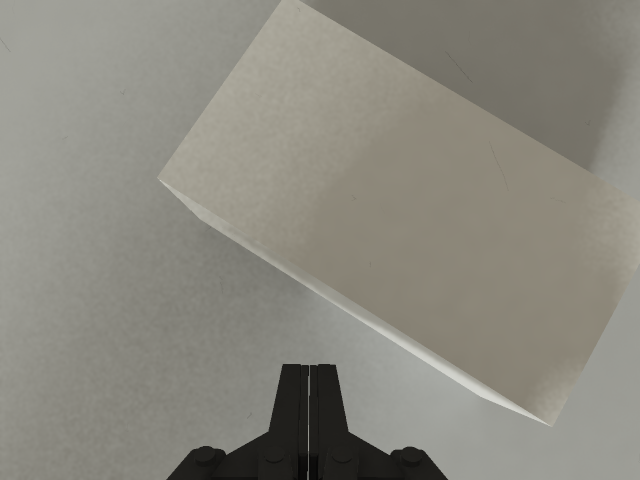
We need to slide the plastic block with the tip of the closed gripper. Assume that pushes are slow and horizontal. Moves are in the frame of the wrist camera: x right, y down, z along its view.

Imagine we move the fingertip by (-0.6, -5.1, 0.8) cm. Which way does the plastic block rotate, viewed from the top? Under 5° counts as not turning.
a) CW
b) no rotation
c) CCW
a

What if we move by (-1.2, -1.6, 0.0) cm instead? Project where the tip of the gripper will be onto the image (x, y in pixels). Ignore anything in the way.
(267, 326)

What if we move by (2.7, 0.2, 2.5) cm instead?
(390, 369)
